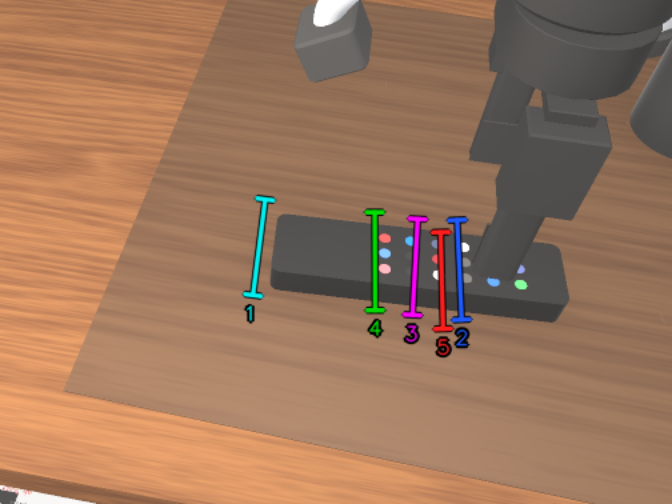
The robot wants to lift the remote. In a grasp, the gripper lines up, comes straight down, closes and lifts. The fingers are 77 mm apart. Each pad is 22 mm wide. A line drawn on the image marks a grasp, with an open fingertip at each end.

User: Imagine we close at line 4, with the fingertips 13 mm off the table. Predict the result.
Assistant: It's held firmly, and lifts cleanly.
